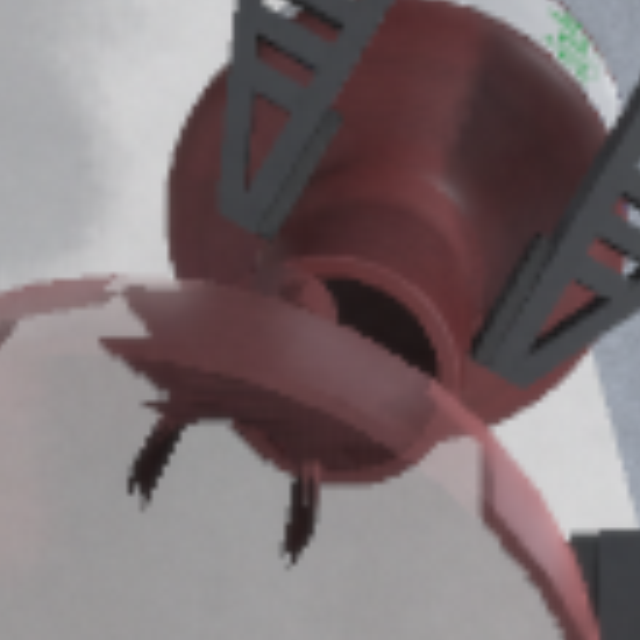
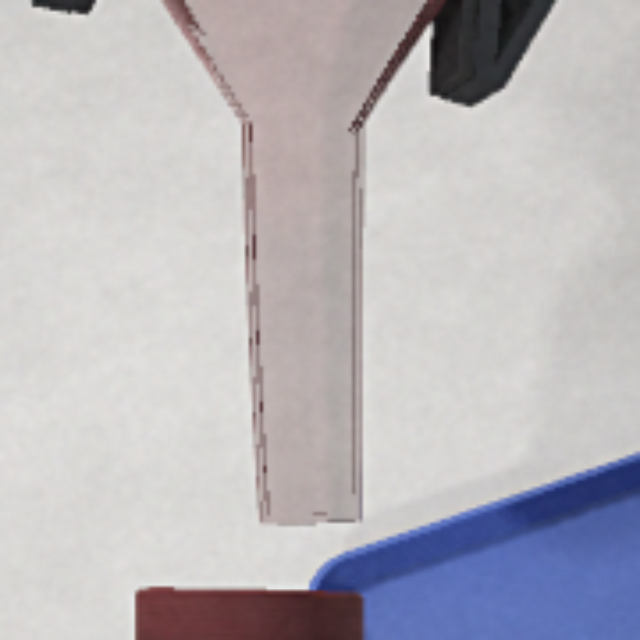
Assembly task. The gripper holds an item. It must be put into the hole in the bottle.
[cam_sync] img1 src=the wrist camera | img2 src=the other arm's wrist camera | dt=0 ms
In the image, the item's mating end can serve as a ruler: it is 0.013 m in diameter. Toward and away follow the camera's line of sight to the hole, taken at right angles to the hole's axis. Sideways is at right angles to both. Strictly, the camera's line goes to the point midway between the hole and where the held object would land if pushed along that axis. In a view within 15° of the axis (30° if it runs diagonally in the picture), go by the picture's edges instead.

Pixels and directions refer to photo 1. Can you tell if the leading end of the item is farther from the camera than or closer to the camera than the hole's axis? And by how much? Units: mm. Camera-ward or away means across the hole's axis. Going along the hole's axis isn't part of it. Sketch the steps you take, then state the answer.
Photo 1: tip at [281, 321], hole at [334, 375]
Photo 2: tip at [311, 522], hole at [250, 591]
Let g be the gap along the axis, d the offset away from photo 1's camera, and s the offset to the right in photo 1
s ≈ -6.5 mm
In photo 1 it looks -2.7 mm out along the axis: 0.41 g + 0.91 d + 0.04 s = -2.7
In photo 2 it looks 6.9 mm out along the axis: 1.0 g - 0.02 d = 6.9
Solving: g = 6.8 mm, d = -5.7 mm
Answer: 5.7 mm closer
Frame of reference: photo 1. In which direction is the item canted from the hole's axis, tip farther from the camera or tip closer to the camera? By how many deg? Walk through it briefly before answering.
If it were straight, the item would be seen about 24° from end-on
It's seen about 18° from end-on
Its tail end leans 24 - 18 = 6° closer to the camera, so its tip points farther from the camera
Answer: 6 deg farther
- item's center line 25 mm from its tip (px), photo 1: [249, 416]
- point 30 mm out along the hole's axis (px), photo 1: [277, 521]
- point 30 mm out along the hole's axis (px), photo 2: [259, 312]
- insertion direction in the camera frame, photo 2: [0.00, 0.99, -0.16]
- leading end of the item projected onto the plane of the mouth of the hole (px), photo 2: [310, 591]
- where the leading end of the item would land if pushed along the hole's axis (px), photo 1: [294, 295]
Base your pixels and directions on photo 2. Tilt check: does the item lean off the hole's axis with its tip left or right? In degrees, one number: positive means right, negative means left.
3
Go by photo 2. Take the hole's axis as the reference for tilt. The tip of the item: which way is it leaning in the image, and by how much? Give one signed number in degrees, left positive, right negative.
-3°
